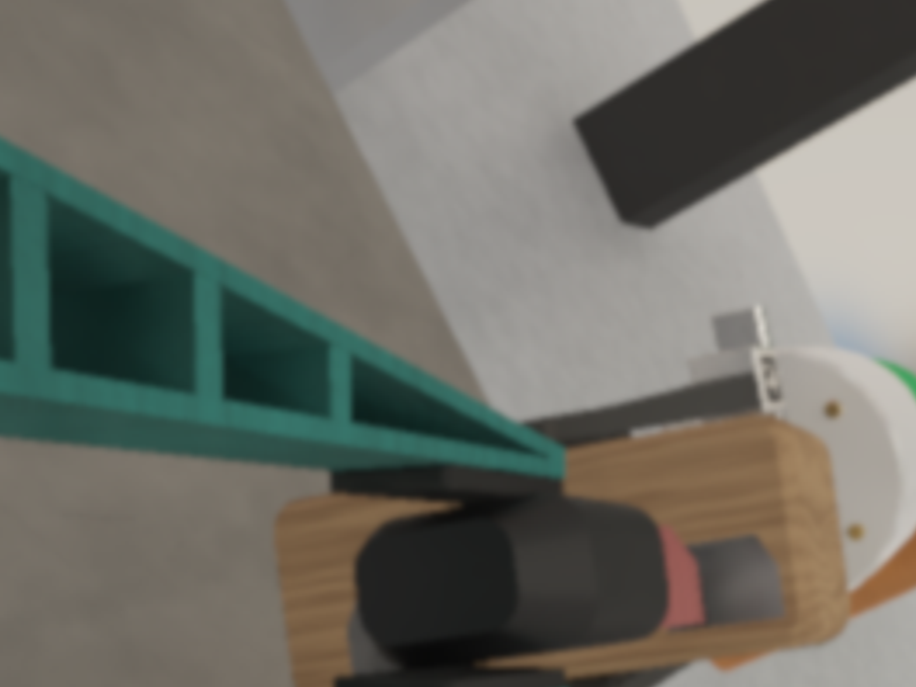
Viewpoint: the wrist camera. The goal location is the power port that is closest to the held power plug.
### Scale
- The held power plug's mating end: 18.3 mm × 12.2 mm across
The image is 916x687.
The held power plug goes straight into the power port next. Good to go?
Yes. It's lined up and straight, so guide it straight in.
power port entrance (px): [719, 582]
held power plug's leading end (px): [630, 582]
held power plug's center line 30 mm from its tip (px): [483, 582]
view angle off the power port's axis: 22°
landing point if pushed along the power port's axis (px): [717, 582]
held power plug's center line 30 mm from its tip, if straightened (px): [485, 583]
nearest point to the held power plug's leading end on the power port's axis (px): [633, 583]
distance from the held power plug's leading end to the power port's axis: 0 mm
